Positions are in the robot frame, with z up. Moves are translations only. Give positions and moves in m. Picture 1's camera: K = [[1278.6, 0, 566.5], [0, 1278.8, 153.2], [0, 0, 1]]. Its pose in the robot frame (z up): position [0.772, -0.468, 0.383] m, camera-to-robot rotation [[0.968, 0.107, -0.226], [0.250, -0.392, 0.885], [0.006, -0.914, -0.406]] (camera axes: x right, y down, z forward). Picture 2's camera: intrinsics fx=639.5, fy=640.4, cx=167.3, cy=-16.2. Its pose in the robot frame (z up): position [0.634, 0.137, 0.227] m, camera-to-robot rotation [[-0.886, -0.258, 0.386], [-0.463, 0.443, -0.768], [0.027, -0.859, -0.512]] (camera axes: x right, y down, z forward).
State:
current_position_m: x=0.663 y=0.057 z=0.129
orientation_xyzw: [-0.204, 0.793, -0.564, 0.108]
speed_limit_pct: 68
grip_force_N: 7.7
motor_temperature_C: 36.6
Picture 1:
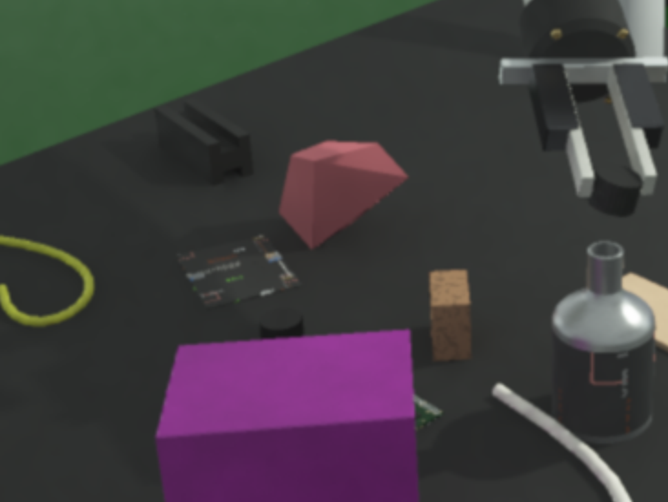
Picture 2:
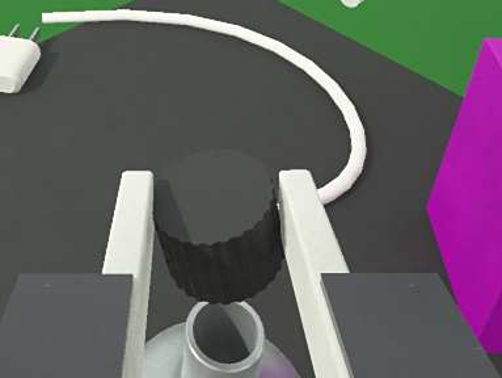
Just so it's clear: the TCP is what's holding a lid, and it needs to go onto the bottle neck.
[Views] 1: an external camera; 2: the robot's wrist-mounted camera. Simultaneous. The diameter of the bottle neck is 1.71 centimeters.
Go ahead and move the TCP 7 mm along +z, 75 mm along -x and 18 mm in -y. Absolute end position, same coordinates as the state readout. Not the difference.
x=0.588 y=0.039 z=0.136
